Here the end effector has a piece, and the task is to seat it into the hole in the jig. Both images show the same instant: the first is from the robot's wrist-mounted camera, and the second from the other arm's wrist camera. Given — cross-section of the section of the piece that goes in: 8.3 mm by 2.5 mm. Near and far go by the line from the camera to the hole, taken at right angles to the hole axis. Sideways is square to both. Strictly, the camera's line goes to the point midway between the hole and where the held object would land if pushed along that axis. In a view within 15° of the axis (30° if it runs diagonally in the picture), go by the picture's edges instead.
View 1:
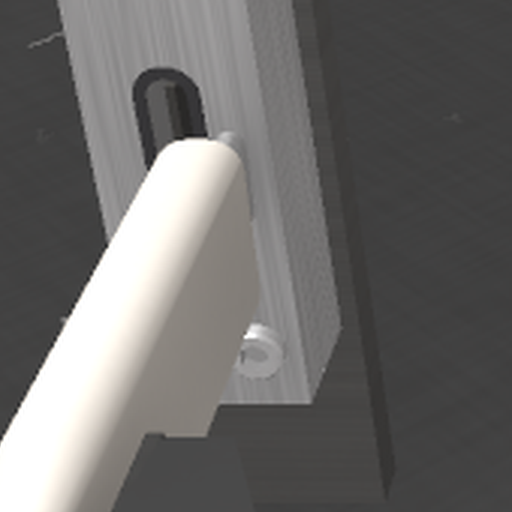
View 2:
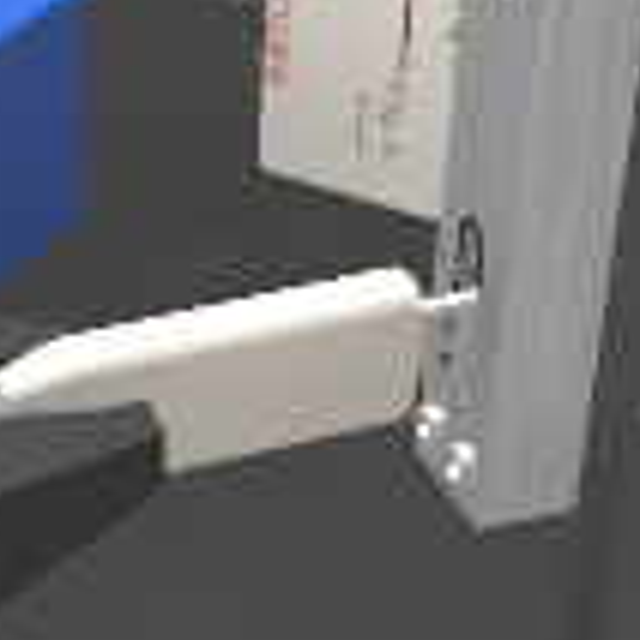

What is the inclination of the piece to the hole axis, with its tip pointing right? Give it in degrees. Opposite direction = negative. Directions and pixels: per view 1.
-2
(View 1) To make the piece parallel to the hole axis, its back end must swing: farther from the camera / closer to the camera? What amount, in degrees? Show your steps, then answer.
Tip at [234, 177]
30 mm back along its center line: [117, 428]
If it were straight, that would be at [95, 429]
The difference has a component of 10.1 px closer to the camera
At about 12.81 px/mm, that's 10.1 / 12.81 = 0.8 mm
Its back end leans asin(0.8 / 30) = 2° that way, so its tip points farther from the camera
Answer: 2° farther
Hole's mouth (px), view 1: [173, 131]
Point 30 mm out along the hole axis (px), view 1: [20, 371]
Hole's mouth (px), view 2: [469, 269]
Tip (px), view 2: [472, 327]
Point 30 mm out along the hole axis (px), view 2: [163, 326]
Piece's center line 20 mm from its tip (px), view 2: [273, 371]
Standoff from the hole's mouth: 1.4 mm
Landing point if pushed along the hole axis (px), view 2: [486, 325]
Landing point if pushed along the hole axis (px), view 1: [239, 168]
